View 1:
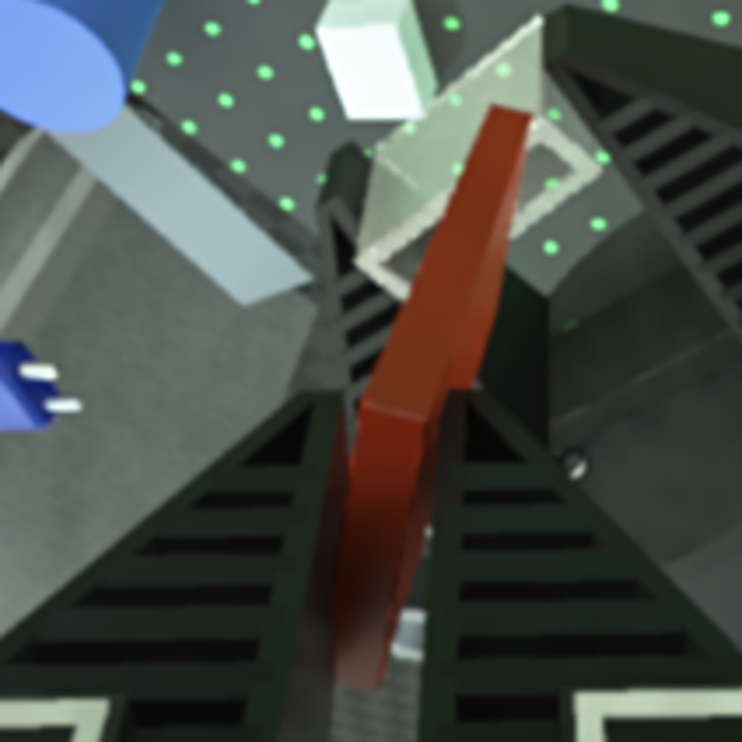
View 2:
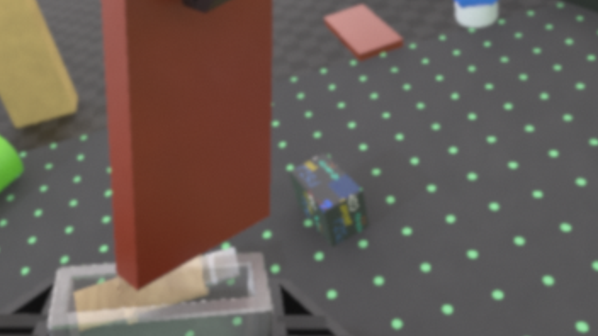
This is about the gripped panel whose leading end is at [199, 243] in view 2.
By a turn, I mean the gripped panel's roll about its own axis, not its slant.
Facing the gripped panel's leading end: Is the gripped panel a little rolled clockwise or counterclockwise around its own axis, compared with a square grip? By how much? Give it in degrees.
Counterclockwise, 10°
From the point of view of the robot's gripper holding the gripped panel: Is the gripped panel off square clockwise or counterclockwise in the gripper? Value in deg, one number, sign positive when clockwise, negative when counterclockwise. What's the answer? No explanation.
+10
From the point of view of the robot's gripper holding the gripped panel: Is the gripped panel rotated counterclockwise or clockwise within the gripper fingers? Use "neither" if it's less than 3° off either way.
Clockwise
